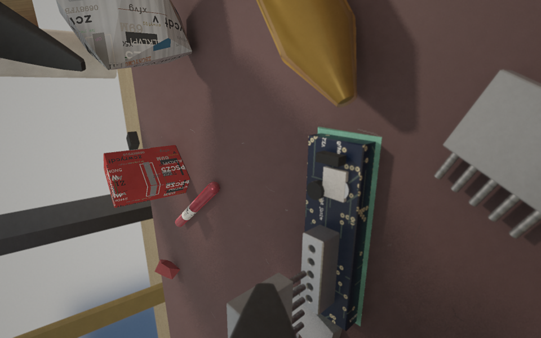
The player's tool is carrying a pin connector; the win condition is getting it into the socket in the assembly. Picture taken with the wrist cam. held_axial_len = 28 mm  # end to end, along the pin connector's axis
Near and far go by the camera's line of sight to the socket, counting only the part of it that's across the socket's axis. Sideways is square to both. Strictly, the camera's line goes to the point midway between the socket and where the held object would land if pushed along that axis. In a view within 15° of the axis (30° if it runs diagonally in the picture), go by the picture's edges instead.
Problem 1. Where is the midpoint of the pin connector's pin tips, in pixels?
(303,299)

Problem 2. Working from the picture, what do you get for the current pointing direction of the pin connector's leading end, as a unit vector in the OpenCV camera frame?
[0.73, -0.19, 0.66]

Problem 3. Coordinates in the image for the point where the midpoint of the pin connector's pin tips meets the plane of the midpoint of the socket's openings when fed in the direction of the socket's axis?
(316,289)

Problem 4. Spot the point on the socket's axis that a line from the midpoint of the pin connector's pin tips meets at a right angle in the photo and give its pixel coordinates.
(296,283)

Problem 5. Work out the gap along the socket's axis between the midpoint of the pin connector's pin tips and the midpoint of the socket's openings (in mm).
7

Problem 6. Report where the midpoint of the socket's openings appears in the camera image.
(310,274)

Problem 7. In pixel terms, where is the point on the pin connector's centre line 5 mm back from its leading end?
(293,307)

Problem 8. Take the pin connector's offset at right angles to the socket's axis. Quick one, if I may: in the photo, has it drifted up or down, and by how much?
Down, 5 mm

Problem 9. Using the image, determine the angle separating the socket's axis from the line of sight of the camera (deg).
50

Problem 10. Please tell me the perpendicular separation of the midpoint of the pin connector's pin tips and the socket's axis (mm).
5

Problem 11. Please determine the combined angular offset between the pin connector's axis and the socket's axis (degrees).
0
